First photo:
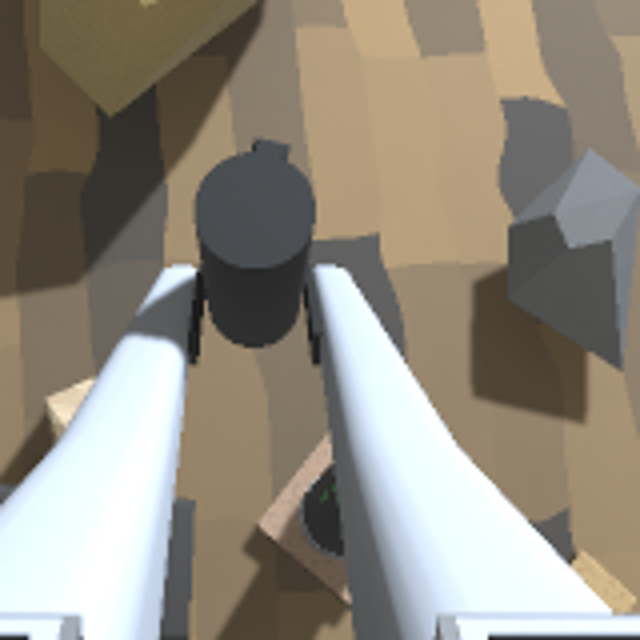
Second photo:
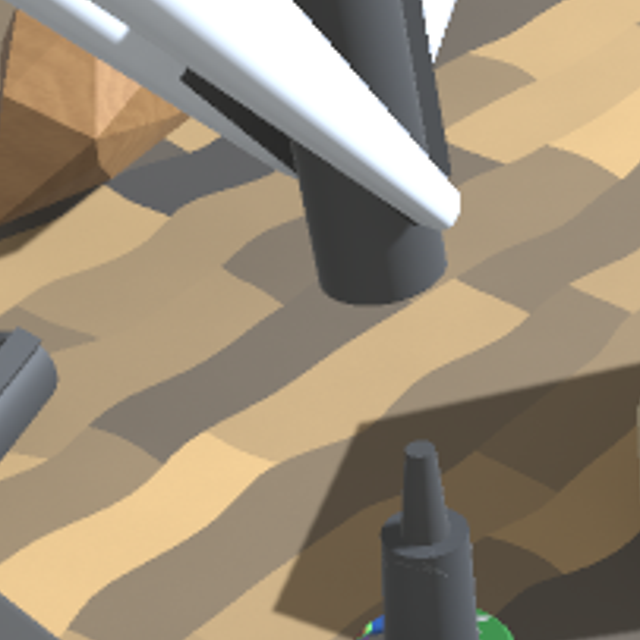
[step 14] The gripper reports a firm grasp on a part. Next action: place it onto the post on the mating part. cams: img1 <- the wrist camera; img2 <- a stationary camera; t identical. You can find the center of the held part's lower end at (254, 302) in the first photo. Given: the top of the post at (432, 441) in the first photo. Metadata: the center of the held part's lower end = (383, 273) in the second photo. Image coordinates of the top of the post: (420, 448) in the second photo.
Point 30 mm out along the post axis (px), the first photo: (487, 396)
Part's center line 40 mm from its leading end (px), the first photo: (254, 224)
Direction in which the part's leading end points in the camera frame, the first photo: [0.00, 0.36, 0.93]
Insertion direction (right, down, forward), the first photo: [-0.09, 0.42, 0.91]
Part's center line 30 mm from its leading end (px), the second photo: (337, 32)
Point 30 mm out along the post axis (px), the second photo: (405, 192)
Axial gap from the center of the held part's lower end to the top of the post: 0.8 mm
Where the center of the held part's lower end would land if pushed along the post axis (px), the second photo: (384, 280)
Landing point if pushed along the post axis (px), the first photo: (253, 304)
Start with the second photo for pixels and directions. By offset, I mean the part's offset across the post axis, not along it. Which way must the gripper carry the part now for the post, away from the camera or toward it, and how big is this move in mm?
Toward the camera, 33.7 mm.
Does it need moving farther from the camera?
No.
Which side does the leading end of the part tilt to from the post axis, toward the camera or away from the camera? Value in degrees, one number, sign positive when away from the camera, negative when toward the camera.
-1
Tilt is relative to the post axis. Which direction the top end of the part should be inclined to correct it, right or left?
It should be inclined to the right.
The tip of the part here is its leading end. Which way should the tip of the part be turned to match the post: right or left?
Left
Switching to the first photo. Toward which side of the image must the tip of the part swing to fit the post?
Left
